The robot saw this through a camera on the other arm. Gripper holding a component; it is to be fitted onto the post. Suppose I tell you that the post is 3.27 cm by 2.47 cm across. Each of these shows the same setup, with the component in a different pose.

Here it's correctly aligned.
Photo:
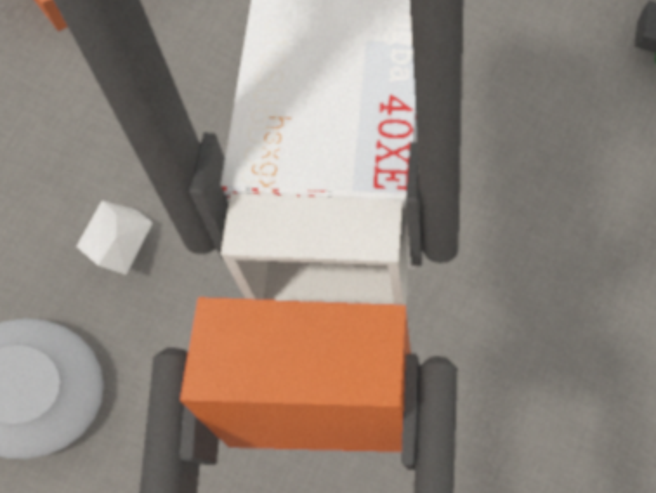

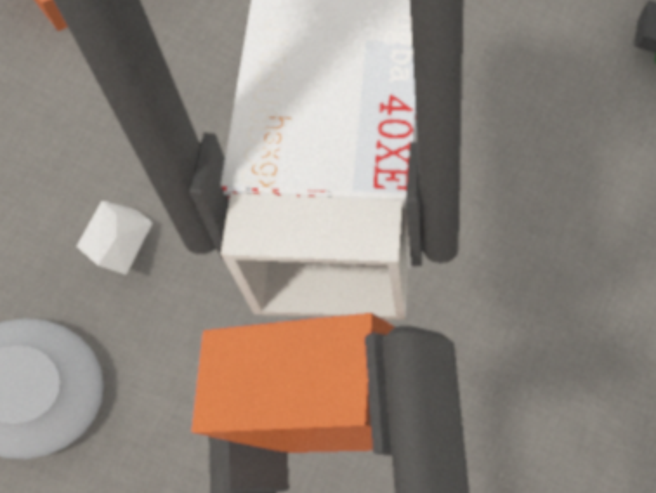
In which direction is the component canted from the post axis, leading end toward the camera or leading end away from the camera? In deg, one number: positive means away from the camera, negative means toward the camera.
-8
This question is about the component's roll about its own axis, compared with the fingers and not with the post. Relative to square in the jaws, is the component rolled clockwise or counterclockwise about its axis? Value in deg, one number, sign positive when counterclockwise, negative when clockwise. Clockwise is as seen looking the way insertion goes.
-18
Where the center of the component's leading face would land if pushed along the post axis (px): [334, 291]

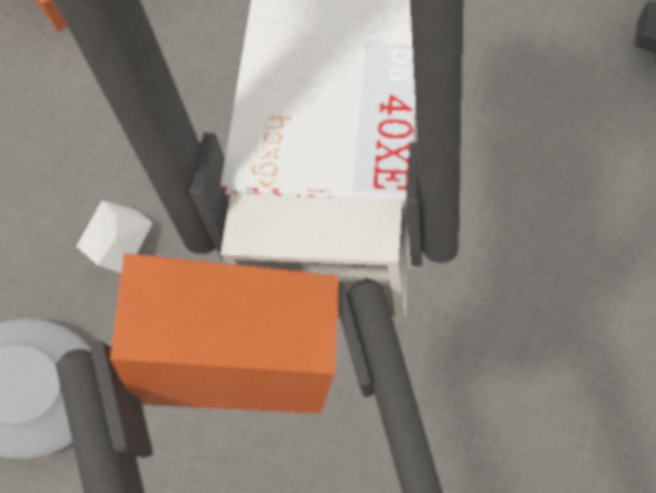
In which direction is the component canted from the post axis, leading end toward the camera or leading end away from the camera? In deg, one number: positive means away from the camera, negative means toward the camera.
-3
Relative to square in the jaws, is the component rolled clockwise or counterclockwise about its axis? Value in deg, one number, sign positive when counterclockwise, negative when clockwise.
-13
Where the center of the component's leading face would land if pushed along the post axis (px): [238, 285]

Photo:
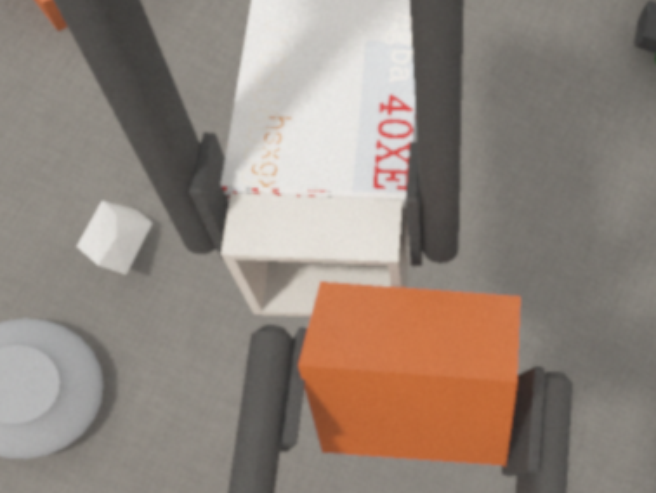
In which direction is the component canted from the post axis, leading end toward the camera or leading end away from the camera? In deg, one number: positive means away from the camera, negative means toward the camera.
+14
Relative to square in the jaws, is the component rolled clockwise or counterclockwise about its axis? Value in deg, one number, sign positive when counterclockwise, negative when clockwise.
+18
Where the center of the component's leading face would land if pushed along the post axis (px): [424, 293]

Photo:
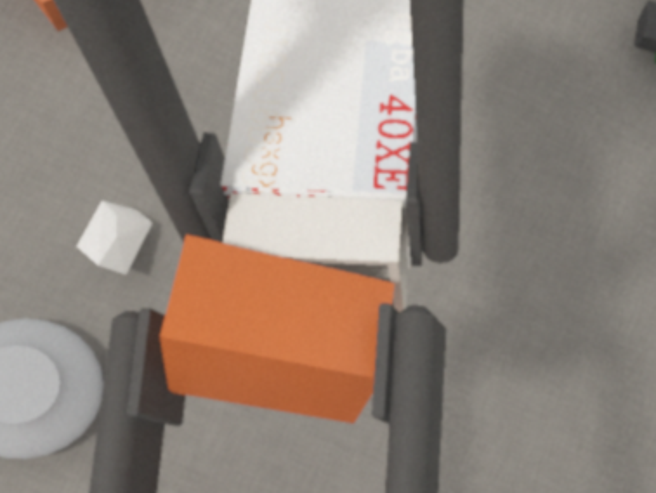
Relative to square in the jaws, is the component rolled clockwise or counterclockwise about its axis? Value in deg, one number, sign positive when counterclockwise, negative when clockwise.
-30
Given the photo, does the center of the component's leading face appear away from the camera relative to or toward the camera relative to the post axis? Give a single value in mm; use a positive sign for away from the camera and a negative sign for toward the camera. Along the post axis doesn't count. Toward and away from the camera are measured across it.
-1.2
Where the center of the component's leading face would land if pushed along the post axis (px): [289, 282]

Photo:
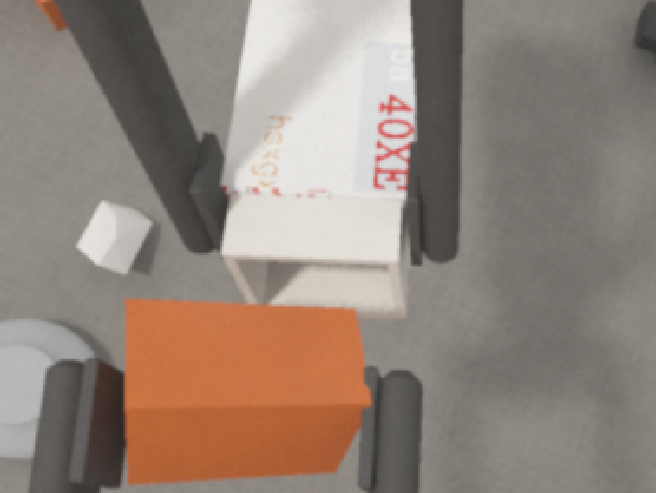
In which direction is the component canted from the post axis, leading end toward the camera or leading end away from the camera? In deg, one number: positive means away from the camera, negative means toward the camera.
+10
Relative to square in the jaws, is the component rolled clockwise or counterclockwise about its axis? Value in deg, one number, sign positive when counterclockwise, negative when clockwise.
-20
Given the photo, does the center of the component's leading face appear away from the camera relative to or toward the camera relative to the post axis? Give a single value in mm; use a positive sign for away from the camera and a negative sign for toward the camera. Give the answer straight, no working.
-4.8
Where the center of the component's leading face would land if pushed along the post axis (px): [250, 266]

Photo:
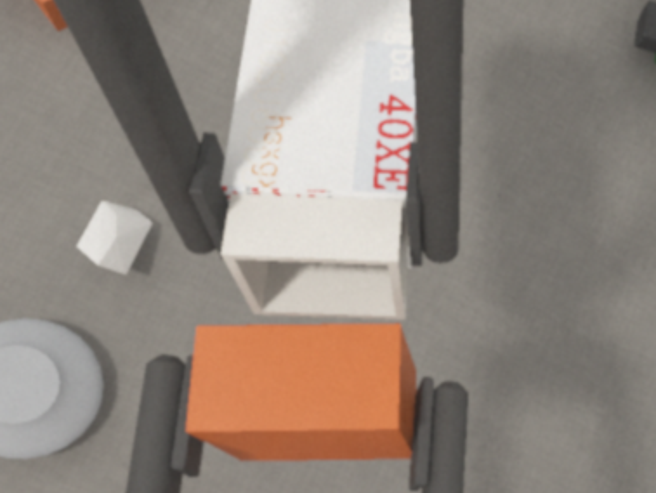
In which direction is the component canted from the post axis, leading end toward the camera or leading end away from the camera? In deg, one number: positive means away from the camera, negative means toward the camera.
-4
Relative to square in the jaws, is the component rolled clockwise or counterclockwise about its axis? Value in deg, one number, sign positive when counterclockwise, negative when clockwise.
+12
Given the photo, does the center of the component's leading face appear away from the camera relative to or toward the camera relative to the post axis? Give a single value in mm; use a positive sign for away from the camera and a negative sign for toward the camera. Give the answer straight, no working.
+2.3
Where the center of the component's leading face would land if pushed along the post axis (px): [323, 295]

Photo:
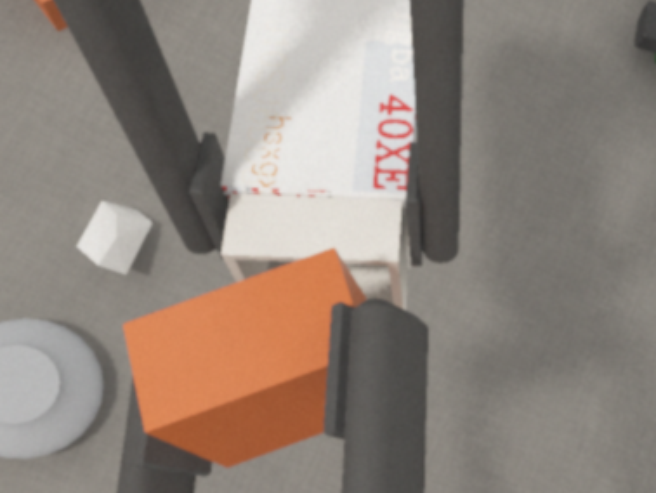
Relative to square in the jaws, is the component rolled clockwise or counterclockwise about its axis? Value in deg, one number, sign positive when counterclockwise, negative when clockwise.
-29
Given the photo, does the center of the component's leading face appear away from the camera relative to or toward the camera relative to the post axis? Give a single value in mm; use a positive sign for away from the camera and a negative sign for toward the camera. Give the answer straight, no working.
-8.6
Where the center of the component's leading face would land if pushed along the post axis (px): [271, 260]
